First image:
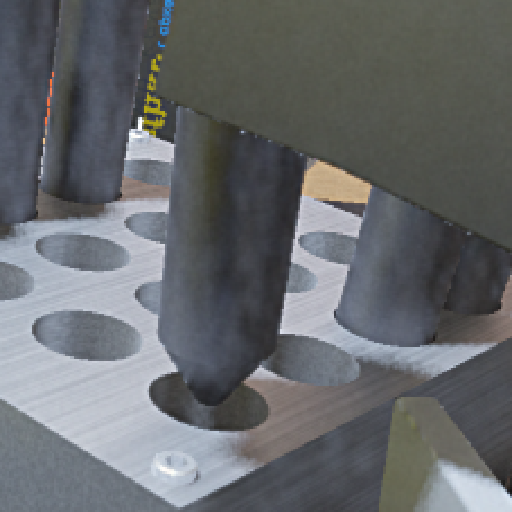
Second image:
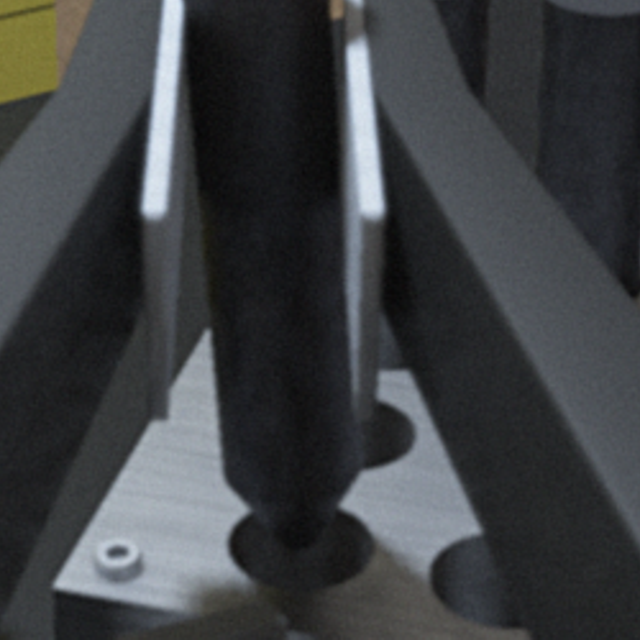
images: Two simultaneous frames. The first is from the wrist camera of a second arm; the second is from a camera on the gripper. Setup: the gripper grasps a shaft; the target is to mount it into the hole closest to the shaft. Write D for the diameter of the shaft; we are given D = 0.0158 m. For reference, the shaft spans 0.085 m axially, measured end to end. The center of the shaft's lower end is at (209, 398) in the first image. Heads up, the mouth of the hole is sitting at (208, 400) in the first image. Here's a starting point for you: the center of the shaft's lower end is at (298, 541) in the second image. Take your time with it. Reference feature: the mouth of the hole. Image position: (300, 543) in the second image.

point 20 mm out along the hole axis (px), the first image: (239, 262)
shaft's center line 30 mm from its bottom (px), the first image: (236, 185)
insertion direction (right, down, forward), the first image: [-0.12, 0.83, 0.54]
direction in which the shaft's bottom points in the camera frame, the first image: [-0.03, 0.81, 0.58]
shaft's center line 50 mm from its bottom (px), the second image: (265, 124)
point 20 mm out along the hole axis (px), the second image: (302, 387)
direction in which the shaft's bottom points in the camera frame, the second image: [0.07, 0.97, 0.25]
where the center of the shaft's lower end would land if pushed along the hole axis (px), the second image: (298, 544)
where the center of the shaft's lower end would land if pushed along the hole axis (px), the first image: (208, 400)
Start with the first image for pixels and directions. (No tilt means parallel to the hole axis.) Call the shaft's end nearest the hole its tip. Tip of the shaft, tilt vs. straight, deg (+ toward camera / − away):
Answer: -3.4°
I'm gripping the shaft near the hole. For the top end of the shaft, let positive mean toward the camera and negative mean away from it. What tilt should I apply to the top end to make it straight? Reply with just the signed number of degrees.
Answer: -3.4
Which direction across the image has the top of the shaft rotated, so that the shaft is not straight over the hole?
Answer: Left
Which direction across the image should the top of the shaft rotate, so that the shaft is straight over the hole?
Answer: Right
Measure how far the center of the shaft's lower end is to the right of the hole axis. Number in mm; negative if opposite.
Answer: 0
